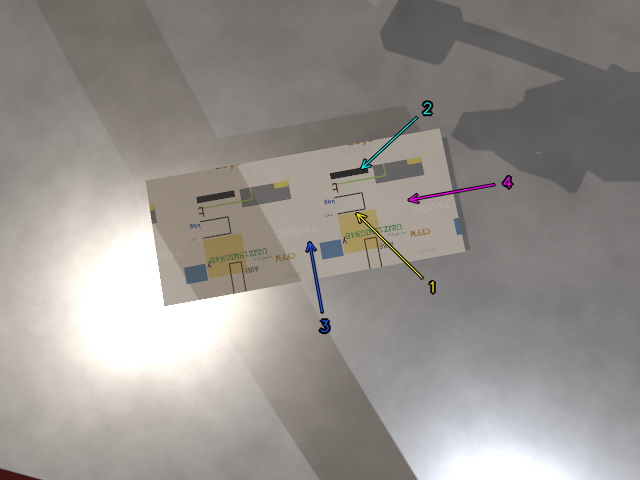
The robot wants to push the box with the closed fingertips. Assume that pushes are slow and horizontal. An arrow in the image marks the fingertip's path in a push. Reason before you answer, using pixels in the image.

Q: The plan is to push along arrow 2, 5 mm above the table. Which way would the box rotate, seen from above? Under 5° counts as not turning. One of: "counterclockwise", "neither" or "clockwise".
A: Center of mass: (305, 218)
Path: (416, 117) to (361, 168)
The line of the push goes through the center of mass.
The fingertip meets that side 57° from head-on, so it slides along it, and the force ends up left of the center of mass.
That turns it clockwise.
Answer: clockwise
